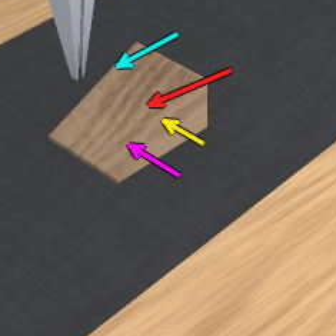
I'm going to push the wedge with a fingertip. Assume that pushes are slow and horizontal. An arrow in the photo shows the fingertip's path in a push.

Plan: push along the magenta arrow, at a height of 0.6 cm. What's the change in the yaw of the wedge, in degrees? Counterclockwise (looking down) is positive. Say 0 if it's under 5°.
-15
